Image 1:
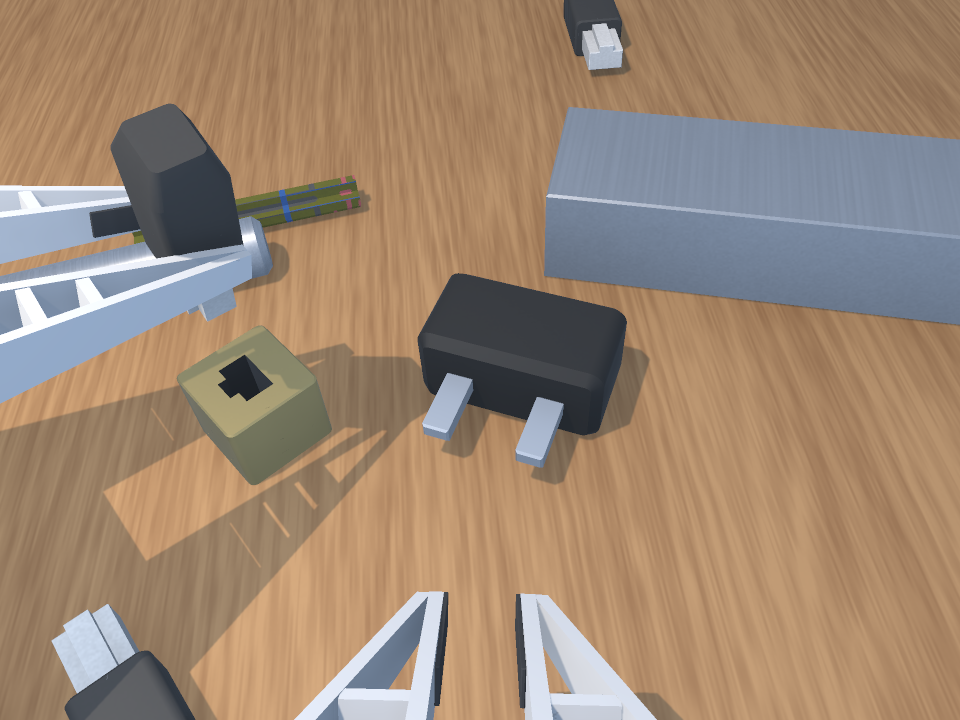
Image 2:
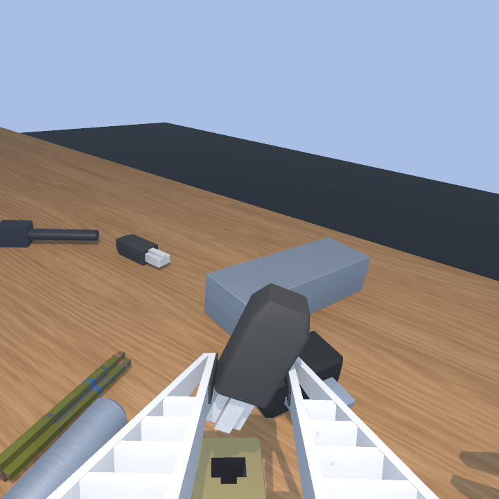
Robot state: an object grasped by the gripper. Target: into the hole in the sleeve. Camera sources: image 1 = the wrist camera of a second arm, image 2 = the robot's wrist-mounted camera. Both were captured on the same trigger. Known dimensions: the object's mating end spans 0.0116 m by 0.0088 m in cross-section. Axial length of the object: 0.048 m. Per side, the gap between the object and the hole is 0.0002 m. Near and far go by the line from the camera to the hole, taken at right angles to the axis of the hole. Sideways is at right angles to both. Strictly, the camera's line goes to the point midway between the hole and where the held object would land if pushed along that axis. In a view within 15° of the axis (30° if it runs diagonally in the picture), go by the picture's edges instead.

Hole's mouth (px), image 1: [245, 377]
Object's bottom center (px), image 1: [208, 293]
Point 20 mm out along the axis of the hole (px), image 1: [220, 317]
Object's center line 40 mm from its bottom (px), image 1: [172, 170]
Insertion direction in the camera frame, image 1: [0.04, 0.64, 0.77]
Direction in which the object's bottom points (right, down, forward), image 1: [-0.15, 0.43, 0.89]
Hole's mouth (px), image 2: [228, 467]
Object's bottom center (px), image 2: [223, 416]
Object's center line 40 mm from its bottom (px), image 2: [276, 321]
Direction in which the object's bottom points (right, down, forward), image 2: [-0.39, 0.83, 0.40]
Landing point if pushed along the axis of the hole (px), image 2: [218, 465]
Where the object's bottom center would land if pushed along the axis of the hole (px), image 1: [239, 367]

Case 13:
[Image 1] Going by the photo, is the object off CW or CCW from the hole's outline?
It's off 5.1° CW.

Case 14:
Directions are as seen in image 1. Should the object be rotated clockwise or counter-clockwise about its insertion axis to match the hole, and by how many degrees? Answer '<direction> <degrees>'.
counter-clockwise 5.1

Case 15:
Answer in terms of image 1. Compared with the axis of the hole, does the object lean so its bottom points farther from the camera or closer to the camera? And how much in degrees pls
Farther, 17.1 degrees

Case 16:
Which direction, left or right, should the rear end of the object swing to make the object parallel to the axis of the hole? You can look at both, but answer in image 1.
Left

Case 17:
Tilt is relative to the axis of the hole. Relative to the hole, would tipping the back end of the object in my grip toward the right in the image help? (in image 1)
No

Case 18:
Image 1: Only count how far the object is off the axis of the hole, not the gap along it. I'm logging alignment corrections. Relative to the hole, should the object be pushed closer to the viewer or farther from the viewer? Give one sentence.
It should be pushed closer to the viewer.

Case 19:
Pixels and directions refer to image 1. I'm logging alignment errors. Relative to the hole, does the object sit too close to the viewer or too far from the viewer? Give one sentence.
It sits too far from the viewer.

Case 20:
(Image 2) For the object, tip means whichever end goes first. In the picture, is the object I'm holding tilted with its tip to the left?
Yes

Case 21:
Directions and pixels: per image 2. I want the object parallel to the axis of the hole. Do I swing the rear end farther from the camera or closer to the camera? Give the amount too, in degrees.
Closer, 0.8 degrees
